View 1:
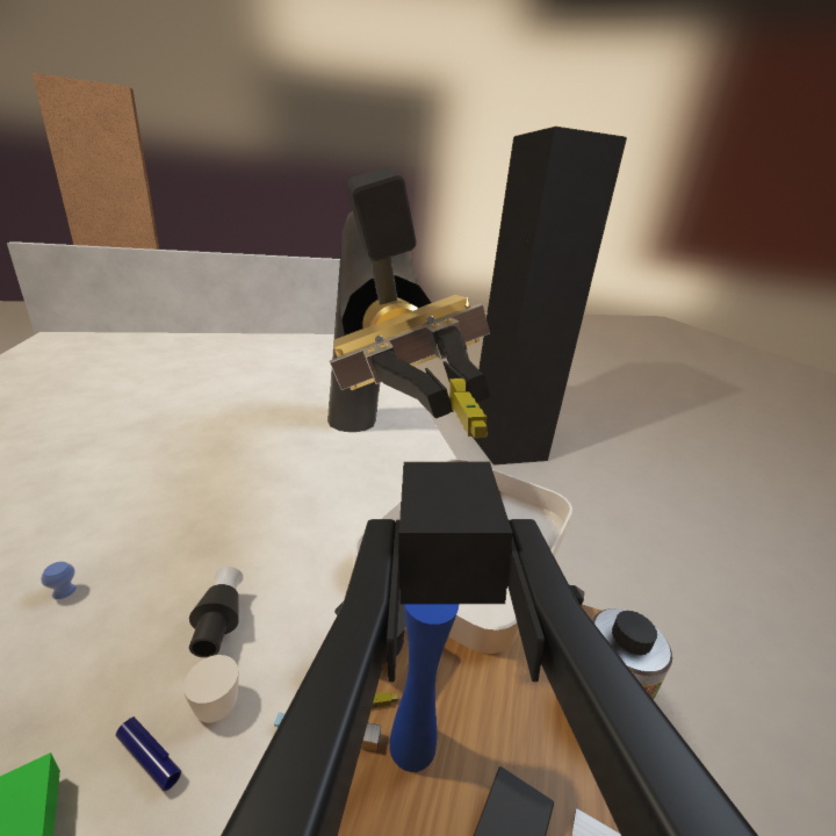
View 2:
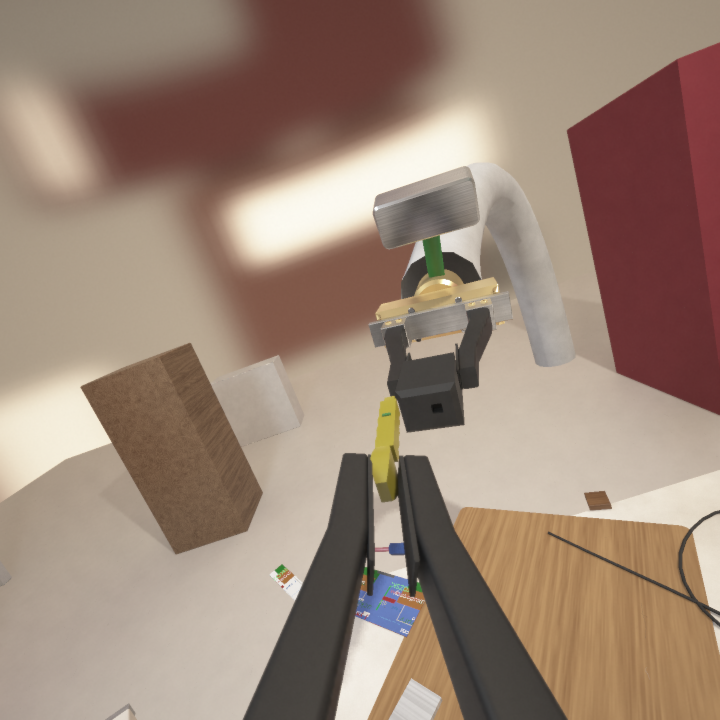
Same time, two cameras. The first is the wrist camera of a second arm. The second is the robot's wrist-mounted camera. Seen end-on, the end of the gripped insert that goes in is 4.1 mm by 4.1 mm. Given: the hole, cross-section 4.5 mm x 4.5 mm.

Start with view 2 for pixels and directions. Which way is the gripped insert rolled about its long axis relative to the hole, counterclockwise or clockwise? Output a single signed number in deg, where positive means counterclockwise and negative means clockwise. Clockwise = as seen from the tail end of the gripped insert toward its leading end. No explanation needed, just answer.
-1
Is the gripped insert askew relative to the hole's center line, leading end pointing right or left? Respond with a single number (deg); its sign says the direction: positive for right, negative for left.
-6
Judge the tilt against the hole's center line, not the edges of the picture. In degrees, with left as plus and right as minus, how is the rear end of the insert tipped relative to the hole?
-6°
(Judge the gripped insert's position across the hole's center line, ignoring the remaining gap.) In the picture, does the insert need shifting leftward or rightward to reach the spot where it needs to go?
It needs shifting rightward.
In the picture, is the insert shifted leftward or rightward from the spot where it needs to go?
It's shifted leftward.
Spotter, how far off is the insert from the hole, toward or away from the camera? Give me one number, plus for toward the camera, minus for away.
+6.2 mm
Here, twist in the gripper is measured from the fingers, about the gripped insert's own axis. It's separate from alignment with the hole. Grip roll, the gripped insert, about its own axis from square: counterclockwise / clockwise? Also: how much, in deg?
counterclockwise, 18°
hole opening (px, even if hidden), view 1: (434, 486)
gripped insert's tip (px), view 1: (480, 432)
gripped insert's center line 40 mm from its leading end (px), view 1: (458, 395)
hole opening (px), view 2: (437, 408)
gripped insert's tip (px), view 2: (390, 401)
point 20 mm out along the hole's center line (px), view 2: (435, 435)
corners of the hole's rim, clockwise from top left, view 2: (430, 404), (441, 403), (443, 412), (432, 414)
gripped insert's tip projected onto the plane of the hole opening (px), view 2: (394, 387)
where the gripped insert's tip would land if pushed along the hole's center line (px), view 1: (486, 448)
